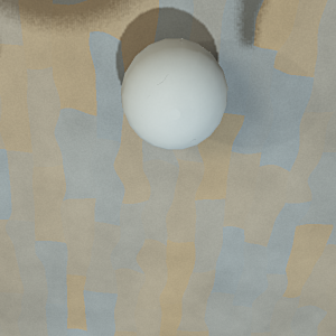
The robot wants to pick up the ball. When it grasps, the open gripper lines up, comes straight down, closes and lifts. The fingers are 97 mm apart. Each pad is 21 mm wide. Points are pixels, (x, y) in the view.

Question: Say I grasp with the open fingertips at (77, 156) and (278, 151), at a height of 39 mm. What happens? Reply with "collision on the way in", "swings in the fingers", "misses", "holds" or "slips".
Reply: slips
